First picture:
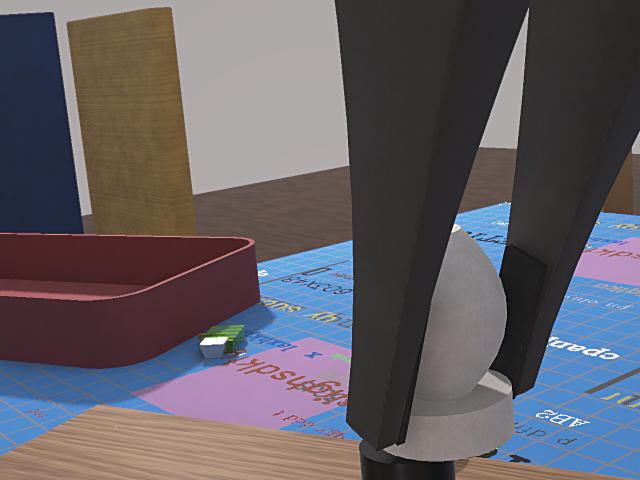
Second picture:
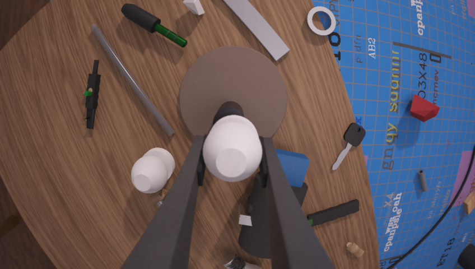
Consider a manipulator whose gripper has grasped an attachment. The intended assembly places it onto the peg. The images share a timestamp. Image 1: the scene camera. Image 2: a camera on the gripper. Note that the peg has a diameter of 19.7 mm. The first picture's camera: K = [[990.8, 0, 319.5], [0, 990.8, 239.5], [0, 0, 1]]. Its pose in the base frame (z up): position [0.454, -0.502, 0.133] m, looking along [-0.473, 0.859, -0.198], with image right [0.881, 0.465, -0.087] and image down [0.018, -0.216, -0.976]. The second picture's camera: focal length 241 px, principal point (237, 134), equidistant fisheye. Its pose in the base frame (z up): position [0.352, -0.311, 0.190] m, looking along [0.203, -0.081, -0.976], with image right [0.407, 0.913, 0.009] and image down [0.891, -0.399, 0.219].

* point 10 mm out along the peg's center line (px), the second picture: (228, 126)
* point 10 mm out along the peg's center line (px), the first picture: (402, 398)
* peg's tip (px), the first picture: (405, 444)
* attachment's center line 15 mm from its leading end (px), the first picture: (437, 361)
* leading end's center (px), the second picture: (233, 139)
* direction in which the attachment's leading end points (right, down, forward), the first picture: [0.10, 0.97, 0.21]
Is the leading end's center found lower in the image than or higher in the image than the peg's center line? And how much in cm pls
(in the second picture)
0.86 cm lower
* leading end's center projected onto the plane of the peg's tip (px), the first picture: (444, 451)
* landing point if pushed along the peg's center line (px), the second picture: (233, 137)
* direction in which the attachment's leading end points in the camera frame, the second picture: [0.01, -0.22, 0.98]
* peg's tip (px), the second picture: (229, 123)
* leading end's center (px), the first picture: (442, 431)
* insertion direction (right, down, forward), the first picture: [0.09, 0.98, 0.20]
